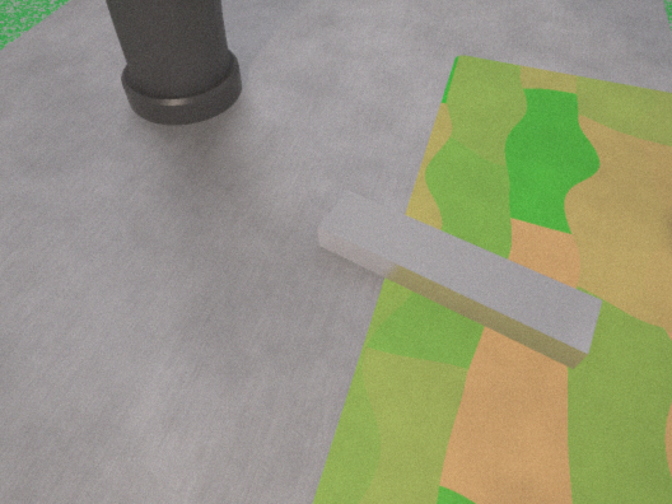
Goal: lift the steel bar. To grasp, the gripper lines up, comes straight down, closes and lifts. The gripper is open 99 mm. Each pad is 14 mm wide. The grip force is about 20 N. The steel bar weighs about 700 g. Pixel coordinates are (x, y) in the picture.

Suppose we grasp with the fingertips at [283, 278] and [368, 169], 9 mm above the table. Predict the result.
It swings in the fingers, since they grip too far from its center of mass.
